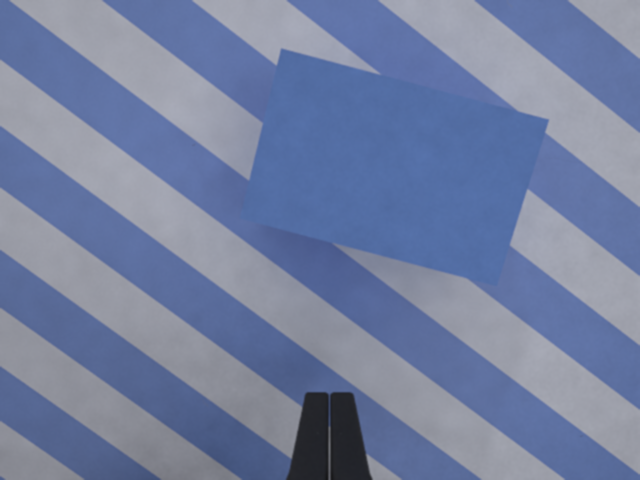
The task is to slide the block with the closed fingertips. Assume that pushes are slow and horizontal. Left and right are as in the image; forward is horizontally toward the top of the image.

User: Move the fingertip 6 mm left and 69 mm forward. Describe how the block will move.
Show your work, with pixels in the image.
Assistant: The push goes from (329, 411) to (308, 167).
In the image, it goes mostly up.
The center of mass is at (383, 173).
The push's line passes left of the center of mass.
Pushing up, left of the center of mass, turns it clockwise.
Answer: It slides, and turns clockwise by about 30° (seen from above).
